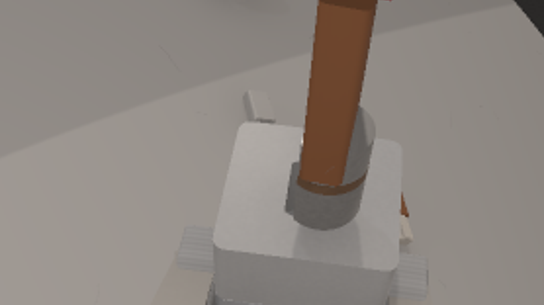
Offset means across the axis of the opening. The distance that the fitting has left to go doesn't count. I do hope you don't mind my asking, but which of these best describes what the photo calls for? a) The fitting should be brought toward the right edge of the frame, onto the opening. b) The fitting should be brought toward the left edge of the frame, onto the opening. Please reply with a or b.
b
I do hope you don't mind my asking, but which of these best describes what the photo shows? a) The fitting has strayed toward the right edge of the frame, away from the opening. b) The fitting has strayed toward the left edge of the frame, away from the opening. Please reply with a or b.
a
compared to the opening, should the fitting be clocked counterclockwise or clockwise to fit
counterclockwise
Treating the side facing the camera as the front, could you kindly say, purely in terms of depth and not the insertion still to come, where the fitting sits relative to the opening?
In front of it
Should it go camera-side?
No.
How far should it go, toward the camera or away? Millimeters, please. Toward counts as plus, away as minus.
-4.2 mm
